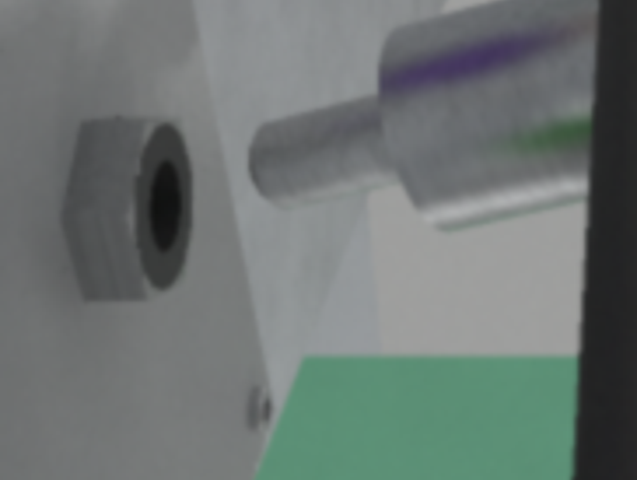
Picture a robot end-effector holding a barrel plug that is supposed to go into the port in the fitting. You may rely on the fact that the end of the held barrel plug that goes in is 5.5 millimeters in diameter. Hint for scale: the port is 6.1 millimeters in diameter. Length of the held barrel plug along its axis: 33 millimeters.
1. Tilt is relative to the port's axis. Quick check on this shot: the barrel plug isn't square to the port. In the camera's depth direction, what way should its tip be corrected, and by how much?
Toward the camera, 15°

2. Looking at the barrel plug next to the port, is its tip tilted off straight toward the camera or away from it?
Its tip is tilted off away from the camera.

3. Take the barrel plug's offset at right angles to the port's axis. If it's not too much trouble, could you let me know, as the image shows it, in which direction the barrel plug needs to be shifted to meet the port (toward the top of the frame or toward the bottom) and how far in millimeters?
Toward the bottom of the frame, 2 mm

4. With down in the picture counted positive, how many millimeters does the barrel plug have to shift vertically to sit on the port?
2 mm

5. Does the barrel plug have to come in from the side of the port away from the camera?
No

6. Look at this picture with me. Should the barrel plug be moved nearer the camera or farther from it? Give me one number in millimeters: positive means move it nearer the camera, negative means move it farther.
-7 mm

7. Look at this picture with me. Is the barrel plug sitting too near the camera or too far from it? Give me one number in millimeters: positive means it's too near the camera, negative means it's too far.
+7 mm

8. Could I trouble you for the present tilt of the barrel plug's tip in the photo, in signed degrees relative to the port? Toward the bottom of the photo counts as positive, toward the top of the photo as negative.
+12°
